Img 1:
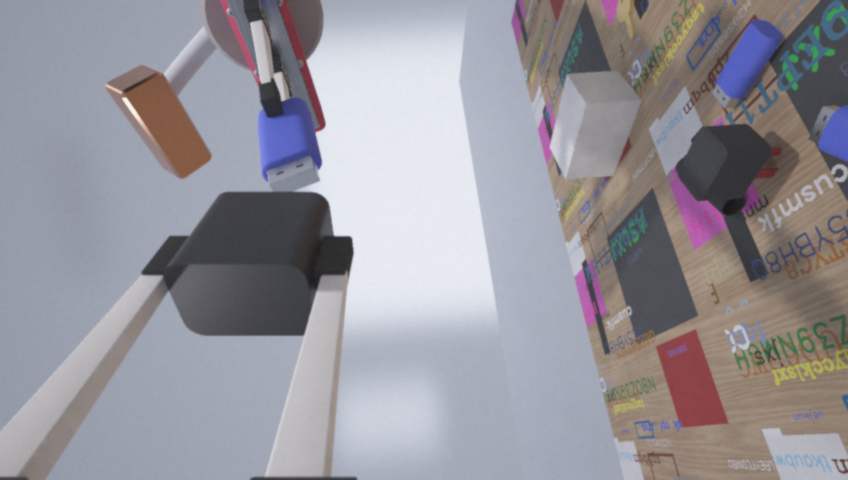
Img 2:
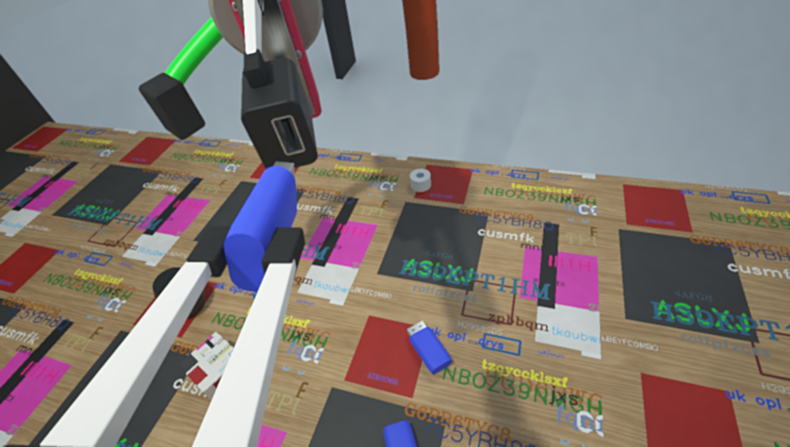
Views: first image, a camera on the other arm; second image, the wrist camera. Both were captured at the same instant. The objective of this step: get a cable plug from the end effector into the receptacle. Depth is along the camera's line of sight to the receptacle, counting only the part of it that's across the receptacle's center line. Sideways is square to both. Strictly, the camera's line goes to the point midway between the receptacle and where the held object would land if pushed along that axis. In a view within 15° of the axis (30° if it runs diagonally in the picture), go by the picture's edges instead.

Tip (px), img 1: (295, 183)
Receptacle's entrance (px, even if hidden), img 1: (277, 233)
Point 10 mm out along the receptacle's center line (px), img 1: (285, 216)
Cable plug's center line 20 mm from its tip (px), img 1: (289, 151)
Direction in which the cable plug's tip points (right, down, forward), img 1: [0.28, 0.72, -0.63]
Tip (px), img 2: (286, 182)
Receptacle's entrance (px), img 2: (288, 136)
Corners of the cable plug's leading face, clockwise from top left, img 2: (275, 161), (294, 162), (296, 202), (278, 201)
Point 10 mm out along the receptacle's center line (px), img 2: (290, 150)
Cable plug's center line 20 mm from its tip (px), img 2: (272, 211)
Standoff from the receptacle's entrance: 28.8 mm
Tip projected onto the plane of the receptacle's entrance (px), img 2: (282, 136)
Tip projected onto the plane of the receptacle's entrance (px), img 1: (274, 227)
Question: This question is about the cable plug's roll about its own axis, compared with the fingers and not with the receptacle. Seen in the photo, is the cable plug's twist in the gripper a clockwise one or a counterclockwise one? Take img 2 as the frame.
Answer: It's a clockwise twist.
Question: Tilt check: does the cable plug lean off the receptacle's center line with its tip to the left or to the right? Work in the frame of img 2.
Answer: Right
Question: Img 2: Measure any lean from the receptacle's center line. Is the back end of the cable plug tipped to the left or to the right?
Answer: left
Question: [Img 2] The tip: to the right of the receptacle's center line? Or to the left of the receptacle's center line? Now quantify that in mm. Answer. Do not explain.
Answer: Left, 2.5 mm
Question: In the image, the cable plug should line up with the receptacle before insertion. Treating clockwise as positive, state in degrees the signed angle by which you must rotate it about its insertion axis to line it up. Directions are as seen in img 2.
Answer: -13.9°
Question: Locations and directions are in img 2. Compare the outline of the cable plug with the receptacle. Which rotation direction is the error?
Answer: Clockwise
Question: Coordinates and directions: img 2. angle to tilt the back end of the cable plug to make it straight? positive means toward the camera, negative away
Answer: -13.3°
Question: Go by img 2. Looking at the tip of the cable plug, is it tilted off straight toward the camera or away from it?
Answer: Away
